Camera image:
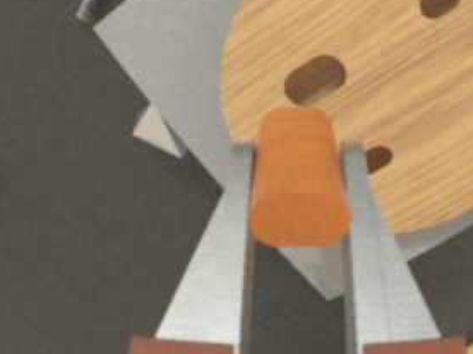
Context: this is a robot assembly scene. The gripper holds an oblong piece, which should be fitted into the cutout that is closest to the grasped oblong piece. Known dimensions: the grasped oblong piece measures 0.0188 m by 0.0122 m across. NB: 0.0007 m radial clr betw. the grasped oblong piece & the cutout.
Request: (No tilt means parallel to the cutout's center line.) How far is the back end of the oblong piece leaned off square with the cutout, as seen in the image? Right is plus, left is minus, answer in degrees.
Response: 2°

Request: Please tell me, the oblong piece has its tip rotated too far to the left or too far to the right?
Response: Too far to the left.
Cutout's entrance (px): (315,82)
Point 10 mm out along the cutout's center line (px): (316,94)

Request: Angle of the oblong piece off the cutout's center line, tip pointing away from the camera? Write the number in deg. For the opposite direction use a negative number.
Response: 1
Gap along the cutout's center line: 23.3 mm
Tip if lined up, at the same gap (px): (317,113)
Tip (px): (295,129)
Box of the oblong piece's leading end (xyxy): [259, 106, 331, 150]

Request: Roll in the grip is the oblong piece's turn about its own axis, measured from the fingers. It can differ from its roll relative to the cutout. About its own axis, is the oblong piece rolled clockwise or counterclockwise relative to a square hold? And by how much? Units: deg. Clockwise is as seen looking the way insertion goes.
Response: 0 deg
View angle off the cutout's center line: 20 deg
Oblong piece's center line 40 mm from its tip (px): (299,216)
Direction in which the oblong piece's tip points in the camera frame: [-0.02, -0.31, 0.95]

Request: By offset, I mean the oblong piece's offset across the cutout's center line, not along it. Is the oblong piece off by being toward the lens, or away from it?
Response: Away from the lens, 4.4 mm.

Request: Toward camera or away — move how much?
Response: 4.4 mm toward the camera.
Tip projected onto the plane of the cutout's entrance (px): (296,96)

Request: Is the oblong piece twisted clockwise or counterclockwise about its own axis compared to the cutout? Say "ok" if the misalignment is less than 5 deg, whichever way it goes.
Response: Clockwise

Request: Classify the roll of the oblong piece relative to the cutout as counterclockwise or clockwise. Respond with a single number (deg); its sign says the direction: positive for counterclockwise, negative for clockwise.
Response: -35
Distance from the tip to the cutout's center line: 7.2 mm
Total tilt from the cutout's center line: 2 deg
